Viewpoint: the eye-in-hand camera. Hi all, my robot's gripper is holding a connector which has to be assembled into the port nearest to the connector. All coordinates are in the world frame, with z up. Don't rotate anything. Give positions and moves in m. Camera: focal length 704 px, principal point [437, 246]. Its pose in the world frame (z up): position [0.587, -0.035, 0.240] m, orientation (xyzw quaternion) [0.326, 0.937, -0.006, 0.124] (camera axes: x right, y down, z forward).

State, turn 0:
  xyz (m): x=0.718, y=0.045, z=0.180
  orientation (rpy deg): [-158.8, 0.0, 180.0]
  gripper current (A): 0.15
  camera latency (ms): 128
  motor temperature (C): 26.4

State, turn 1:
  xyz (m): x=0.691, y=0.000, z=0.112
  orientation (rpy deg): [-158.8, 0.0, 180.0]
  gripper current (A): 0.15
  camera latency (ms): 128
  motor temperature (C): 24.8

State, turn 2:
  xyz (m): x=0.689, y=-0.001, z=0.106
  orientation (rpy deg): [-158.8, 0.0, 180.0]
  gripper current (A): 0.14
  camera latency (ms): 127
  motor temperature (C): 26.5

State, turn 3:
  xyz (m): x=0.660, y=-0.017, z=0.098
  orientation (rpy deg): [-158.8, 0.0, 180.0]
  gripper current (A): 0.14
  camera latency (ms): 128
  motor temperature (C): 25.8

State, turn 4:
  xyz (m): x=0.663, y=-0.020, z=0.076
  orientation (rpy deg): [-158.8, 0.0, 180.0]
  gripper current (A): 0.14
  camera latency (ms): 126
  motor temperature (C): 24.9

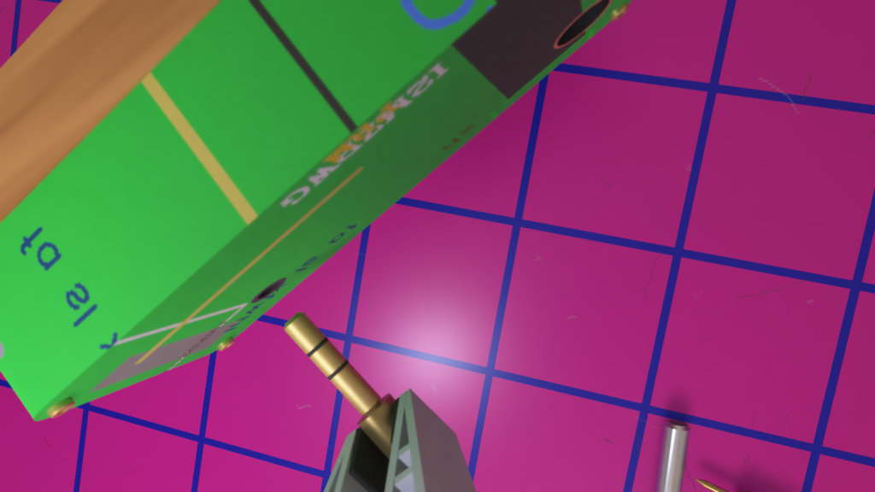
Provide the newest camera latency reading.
126 ms
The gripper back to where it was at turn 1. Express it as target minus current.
x=0.028, y=0.020, z=0.036
